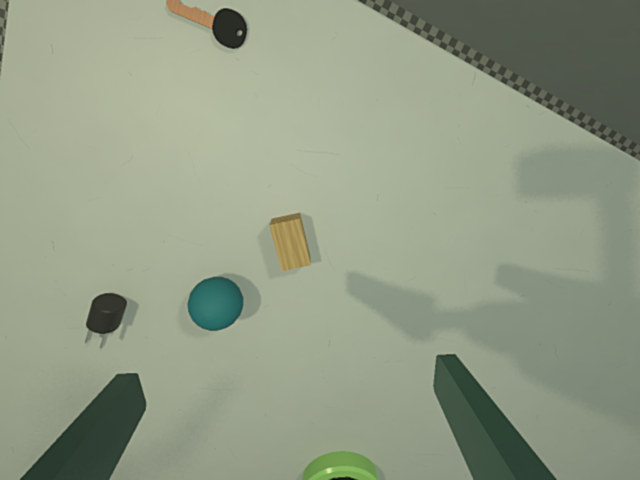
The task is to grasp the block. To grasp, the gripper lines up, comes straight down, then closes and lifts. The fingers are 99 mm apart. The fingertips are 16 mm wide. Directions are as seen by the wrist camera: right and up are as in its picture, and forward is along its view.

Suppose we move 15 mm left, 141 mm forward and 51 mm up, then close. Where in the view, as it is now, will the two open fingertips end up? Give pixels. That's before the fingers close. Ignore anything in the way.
[224, 238] and [351, 231]

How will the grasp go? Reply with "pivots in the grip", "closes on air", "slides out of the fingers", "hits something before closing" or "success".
closes on air
